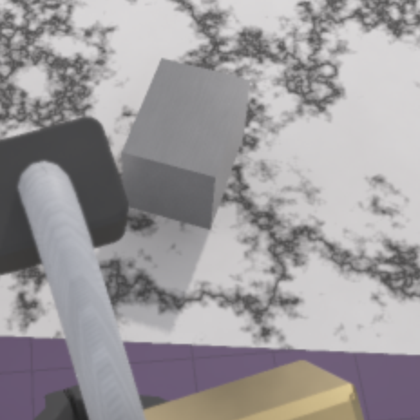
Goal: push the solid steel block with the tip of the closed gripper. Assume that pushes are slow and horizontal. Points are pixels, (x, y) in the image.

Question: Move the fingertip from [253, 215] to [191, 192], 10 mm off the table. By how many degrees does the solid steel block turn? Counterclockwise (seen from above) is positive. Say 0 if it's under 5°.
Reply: -27
